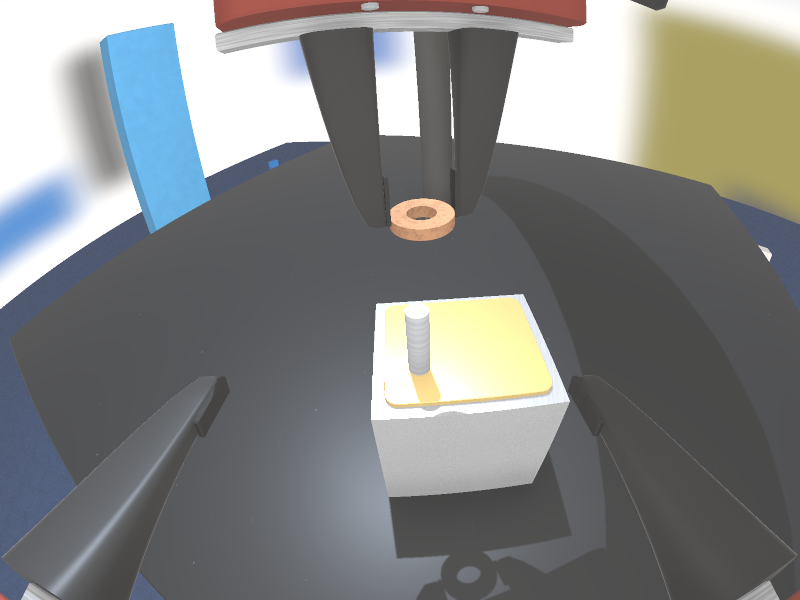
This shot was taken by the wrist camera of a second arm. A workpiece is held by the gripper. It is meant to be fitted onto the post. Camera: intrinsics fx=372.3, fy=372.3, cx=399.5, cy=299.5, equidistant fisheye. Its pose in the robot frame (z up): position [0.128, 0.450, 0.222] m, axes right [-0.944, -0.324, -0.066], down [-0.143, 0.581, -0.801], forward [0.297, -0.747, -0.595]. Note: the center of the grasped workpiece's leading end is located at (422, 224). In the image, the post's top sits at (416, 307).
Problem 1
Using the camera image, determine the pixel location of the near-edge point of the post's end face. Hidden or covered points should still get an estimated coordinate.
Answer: (416, 312)

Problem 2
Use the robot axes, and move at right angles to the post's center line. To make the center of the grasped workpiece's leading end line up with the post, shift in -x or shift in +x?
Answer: +x

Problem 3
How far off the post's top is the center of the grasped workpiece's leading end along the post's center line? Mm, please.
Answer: 39.0 mm

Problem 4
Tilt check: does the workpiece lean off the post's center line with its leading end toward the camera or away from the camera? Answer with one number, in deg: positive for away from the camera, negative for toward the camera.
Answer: 4

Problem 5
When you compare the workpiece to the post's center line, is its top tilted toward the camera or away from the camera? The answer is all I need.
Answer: Toward

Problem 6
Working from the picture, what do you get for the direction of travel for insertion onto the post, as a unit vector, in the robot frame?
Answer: [0.00, 0.00, -1.00]

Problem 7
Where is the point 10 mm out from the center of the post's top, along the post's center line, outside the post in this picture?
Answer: (415, 288)

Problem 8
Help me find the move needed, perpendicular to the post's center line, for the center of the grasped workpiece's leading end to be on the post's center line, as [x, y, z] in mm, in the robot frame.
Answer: [3.0, 2.8, 0.0]

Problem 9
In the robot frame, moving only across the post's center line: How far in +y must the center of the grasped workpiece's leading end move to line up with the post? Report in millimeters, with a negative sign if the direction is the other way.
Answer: 2.8

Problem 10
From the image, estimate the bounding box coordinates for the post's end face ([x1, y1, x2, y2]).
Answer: [408, 302, 425, 312]

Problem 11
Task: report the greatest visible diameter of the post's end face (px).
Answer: 16 px

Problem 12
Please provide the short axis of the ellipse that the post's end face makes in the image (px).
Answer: 10 px

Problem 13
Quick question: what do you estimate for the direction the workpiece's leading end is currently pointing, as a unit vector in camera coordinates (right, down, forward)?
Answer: [0.07, 0.75, 0.65]

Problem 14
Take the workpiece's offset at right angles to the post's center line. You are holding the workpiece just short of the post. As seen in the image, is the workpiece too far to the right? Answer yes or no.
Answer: Yes

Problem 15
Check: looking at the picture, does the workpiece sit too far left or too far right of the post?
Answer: Too far right

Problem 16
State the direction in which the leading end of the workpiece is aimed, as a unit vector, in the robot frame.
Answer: [0.02, -0.07, -1.00]

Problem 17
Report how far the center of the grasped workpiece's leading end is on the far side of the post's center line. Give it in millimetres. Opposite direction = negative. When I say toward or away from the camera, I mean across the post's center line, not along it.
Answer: 1.8

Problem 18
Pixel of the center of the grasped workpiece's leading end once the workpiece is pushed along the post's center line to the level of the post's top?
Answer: (425, 304)

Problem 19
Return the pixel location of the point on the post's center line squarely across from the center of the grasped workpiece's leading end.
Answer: (412, 226)
